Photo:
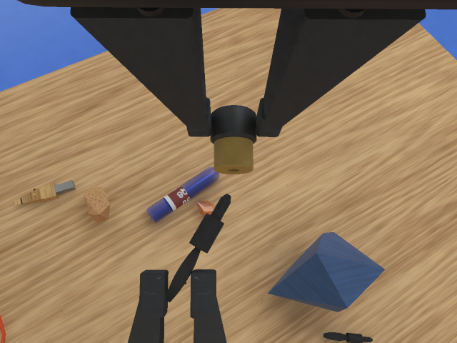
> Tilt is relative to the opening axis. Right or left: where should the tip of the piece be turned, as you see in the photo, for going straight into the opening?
left

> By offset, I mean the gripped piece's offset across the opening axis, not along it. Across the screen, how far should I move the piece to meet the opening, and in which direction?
2 mm to the right
